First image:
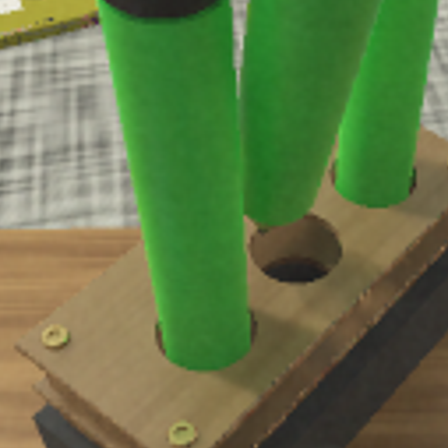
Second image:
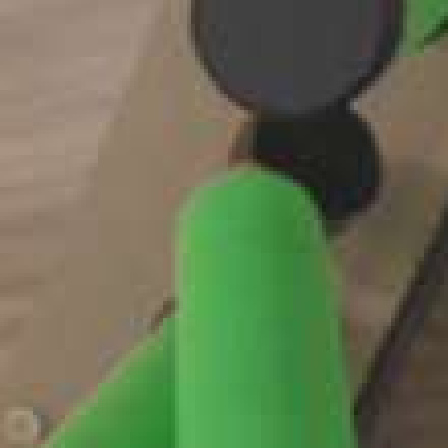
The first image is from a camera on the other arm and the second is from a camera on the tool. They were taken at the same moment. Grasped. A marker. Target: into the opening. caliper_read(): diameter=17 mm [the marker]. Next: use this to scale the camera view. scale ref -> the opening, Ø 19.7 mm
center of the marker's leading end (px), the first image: x=263, y=230
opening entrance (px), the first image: x=296, y=246
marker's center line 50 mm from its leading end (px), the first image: x=289, y=111
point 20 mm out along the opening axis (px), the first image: x=297, y=181
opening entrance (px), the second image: x=305, y=169
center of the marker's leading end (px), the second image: x=244, y=161
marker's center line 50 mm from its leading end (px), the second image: x=258, y=345
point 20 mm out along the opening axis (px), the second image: x=281, y=192
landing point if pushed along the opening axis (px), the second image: x=246, y=160
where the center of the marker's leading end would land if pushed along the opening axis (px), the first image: x=263, y=235

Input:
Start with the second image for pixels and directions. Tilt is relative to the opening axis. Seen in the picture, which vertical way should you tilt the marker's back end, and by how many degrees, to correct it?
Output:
Up, 15°

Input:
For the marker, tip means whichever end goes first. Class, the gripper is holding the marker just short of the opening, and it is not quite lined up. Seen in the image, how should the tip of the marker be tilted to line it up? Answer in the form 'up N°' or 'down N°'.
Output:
down 15°

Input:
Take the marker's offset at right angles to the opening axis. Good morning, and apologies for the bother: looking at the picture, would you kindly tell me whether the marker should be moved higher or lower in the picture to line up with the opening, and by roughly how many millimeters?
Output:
Lower, by 1 mm

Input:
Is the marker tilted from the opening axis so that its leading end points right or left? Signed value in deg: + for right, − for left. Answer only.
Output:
-11

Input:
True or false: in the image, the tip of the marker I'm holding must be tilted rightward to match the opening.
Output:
True

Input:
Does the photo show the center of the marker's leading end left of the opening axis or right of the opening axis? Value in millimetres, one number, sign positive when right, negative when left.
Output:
-8

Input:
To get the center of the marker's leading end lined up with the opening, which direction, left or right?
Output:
right
